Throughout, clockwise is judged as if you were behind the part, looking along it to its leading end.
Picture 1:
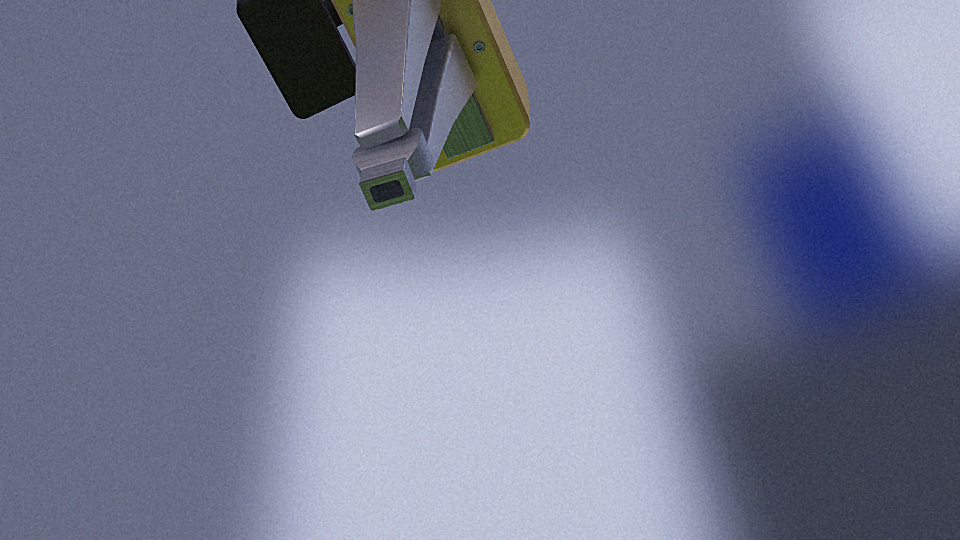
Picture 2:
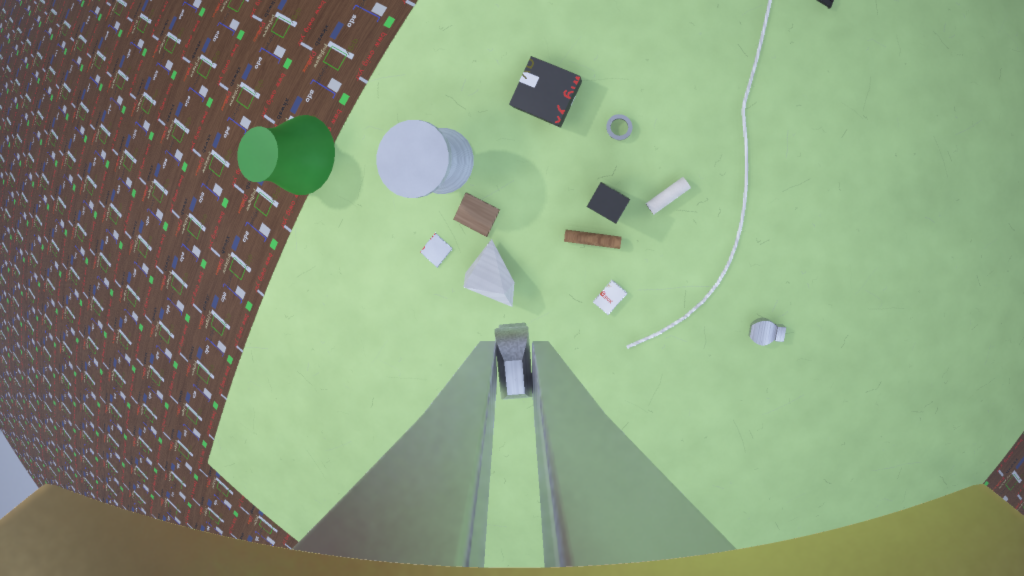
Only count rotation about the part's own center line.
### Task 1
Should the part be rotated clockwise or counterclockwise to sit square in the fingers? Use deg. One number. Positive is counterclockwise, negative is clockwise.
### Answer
-4.6
